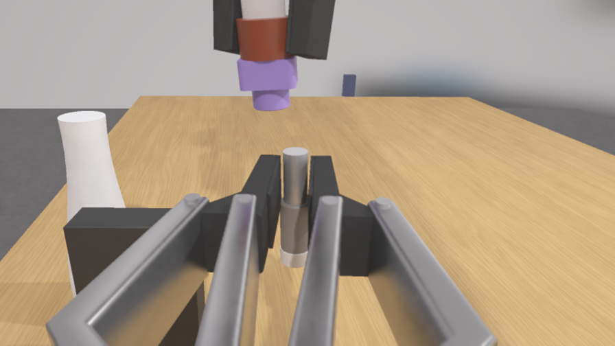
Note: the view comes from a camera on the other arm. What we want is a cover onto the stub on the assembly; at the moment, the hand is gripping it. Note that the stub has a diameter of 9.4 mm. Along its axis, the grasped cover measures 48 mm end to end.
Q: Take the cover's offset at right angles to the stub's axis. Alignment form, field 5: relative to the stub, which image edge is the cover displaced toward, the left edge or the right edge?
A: Left edge
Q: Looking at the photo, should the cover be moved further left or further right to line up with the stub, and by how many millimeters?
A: Further right, 9 mm
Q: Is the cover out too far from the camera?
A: Yes
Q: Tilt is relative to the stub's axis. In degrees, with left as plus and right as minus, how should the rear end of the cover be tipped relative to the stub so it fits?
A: -3°
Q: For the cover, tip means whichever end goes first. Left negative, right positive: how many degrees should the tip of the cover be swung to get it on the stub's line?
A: -3°
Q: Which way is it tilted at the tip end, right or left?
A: right
